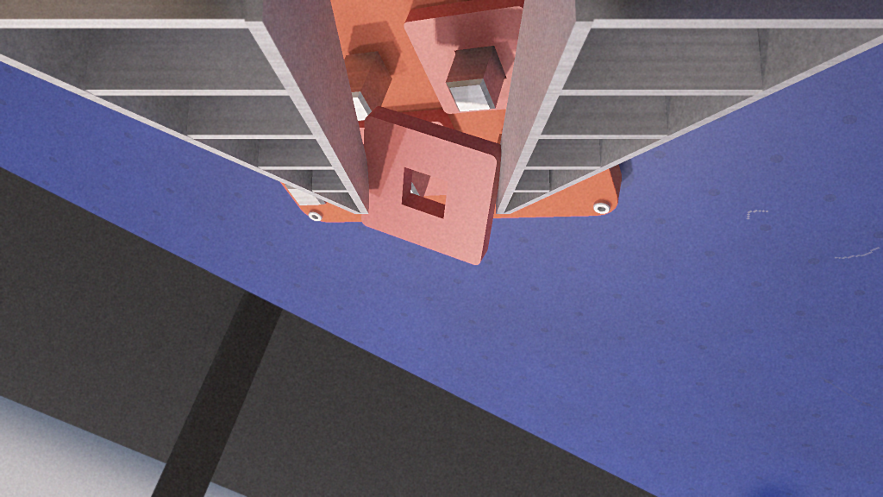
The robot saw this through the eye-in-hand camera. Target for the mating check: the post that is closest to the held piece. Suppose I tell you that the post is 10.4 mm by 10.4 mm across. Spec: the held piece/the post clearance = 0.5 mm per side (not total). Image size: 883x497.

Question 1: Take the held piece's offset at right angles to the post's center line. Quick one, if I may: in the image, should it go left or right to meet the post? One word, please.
right
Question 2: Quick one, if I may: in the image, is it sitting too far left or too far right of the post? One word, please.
left
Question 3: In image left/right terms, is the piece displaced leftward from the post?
Yes
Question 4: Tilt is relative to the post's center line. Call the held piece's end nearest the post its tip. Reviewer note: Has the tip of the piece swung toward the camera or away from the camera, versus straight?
The tip has swung 14° away from the camera.
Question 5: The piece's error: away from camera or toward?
Away from the camera.
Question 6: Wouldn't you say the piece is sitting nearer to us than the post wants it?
No
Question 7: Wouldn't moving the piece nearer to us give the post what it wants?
Yes
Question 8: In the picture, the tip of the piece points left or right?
right
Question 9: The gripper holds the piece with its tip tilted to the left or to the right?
The tip is tilted to the right.
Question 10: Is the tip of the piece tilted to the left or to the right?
The tip is tilted to the right.
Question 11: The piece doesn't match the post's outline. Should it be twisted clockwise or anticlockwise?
anticlockwise
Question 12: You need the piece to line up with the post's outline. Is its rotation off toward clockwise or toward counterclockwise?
It's off toward clockwise.
